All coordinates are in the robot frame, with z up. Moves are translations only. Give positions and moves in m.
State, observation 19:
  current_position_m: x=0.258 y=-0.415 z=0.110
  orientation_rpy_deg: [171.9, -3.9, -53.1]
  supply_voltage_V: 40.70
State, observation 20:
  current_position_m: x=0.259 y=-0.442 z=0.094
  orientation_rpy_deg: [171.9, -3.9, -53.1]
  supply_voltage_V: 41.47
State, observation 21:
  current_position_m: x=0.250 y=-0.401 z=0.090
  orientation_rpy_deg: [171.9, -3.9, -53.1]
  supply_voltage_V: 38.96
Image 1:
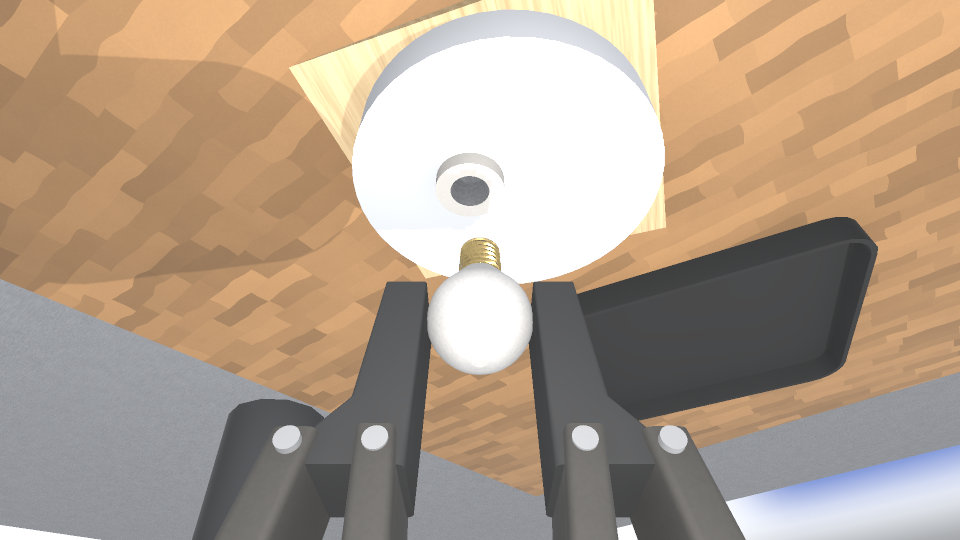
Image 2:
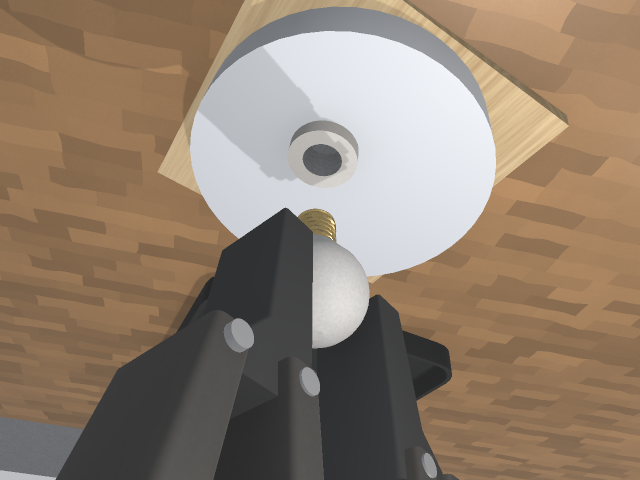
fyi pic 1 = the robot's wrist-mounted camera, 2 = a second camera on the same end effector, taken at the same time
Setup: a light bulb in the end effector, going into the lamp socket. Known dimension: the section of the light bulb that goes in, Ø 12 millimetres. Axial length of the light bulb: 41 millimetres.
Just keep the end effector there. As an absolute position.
x=0.250 y=-0.401 z=0.090
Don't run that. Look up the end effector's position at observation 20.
x=0.259 y=-0.442 z=0.094
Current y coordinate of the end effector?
-0.401 m
